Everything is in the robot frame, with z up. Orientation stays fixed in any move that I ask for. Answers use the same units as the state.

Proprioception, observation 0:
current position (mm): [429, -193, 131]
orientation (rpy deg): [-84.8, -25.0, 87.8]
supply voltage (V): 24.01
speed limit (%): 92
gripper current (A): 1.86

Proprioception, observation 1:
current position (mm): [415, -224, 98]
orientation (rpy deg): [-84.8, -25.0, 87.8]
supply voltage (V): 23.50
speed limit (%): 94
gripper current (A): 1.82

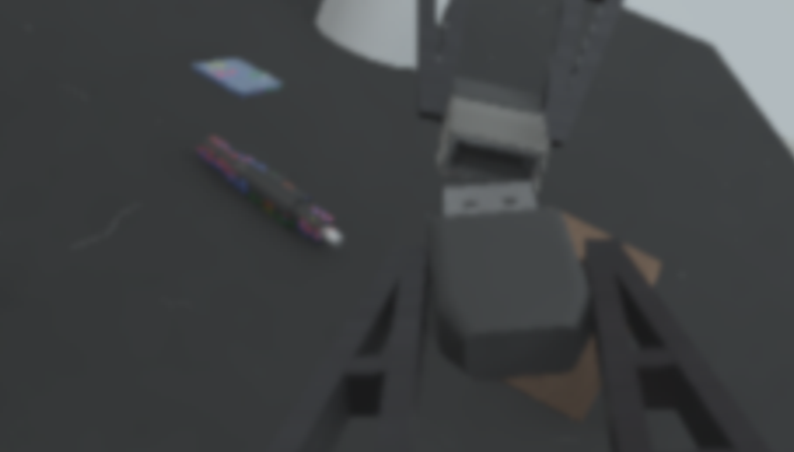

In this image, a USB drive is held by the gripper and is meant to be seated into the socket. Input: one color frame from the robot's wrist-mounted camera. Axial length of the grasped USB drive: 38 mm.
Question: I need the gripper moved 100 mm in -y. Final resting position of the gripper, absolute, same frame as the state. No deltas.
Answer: [415, -324, 98]
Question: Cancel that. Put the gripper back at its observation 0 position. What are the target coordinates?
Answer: [429, -193, 131]
